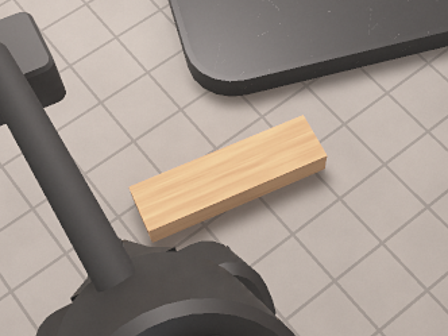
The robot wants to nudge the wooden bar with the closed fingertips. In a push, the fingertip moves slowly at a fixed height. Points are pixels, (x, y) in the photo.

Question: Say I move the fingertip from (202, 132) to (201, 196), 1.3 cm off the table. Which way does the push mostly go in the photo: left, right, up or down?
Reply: down

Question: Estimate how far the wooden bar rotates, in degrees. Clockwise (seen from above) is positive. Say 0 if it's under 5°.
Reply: -26
